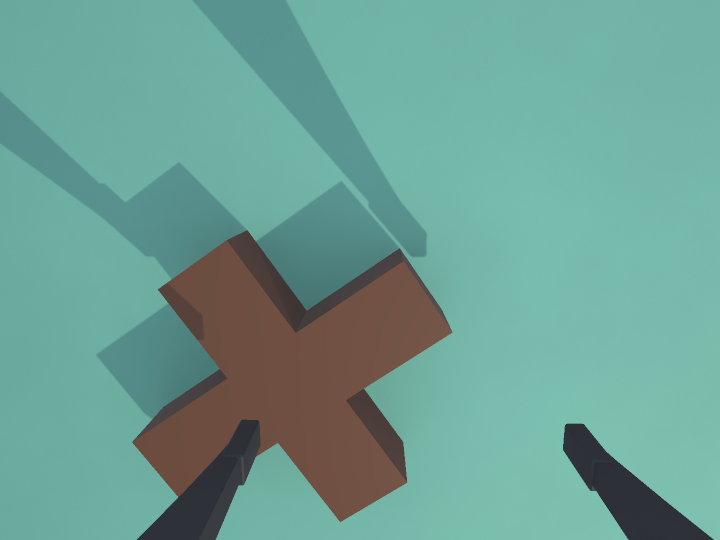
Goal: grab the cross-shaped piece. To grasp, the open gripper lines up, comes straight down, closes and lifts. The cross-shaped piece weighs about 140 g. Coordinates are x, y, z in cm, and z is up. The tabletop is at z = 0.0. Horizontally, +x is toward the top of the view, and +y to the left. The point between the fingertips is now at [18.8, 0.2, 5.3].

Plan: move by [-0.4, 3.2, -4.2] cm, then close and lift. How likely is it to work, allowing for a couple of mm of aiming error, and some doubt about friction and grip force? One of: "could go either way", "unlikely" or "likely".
unlikely
